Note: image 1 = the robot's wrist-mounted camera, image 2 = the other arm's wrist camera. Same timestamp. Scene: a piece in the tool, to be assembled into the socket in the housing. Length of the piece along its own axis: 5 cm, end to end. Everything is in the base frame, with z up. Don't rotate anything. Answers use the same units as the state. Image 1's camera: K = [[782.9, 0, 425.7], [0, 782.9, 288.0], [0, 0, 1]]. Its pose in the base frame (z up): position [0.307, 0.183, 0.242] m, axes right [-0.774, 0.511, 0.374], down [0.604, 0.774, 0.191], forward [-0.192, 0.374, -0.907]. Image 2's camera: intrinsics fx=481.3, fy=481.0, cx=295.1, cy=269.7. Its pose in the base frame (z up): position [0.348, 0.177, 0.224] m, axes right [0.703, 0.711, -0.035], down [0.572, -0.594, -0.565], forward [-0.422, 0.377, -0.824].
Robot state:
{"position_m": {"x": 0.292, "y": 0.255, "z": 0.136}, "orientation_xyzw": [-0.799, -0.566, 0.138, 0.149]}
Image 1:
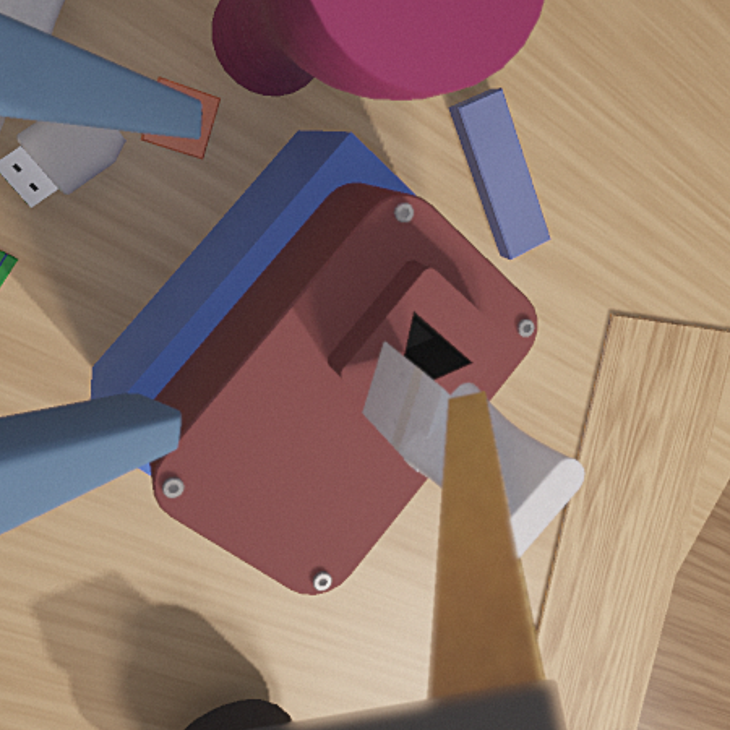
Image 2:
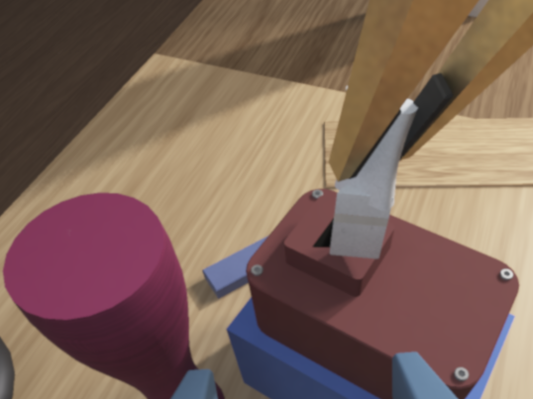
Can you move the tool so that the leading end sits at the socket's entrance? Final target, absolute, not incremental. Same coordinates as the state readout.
{"x": 0.283, "y": 0.259, "z": 0.131}
